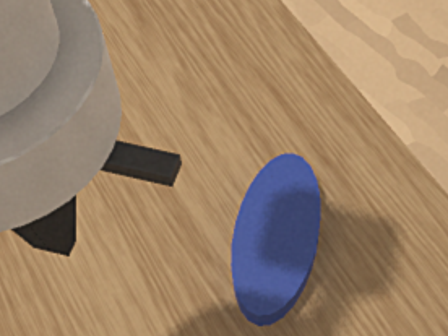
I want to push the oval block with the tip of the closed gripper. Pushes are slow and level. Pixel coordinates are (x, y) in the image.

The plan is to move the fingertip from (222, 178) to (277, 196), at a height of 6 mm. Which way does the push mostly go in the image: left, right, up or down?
right

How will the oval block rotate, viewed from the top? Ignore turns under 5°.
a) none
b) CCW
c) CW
c
